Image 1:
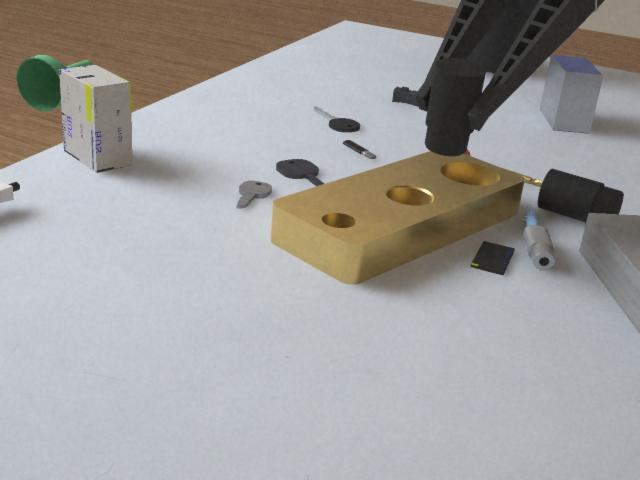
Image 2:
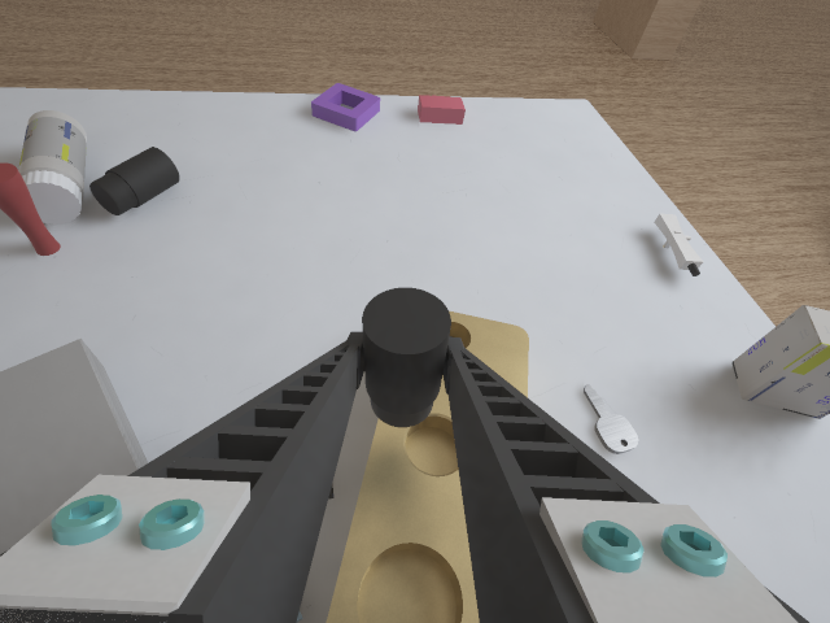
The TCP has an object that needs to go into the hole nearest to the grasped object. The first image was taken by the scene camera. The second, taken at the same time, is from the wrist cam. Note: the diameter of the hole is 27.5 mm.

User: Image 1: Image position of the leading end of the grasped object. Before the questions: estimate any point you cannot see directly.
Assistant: (445, 147)
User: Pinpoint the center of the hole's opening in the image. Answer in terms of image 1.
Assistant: (409, 195)
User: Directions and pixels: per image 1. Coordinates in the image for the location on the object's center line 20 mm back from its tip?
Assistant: (451, 114)
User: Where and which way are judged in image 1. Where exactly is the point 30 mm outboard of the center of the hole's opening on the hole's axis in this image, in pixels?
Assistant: (416, 147)
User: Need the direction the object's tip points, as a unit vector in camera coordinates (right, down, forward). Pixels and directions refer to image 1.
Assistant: [-0.10, 0.84, 0.53]
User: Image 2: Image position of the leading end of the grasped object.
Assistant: (402, 400)
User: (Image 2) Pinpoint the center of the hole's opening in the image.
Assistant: (436, 443)
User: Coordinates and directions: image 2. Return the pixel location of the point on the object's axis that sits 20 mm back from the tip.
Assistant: (403, 370)
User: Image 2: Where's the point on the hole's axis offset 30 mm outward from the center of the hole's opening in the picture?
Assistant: (447, 413)
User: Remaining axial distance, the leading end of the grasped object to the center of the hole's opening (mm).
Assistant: 36 mm
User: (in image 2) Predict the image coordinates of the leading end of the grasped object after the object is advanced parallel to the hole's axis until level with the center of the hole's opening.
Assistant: (394, 438)
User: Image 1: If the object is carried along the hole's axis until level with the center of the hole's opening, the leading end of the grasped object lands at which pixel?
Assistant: (436, 205)
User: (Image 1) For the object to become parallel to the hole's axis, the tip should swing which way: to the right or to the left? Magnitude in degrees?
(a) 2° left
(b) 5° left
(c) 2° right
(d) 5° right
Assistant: c
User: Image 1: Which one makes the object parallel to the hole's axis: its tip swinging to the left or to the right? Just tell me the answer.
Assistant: right
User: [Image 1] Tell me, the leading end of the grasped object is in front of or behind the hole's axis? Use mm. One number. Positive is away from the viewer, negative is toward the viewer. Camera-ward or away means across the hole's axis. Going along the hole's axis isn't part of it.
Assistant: -9
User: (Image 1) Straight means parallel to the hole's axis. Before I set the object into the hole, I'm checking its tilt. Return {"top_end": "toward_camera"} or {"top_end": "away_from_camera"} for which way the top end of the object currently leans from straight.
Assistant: {"top_end": "toward_camera"}
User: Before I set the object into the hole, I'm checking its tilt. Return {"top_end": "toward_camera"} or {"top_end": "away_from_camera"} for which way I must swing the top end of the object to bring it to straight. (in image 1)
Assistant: {"top_end": "away_from_camera"}
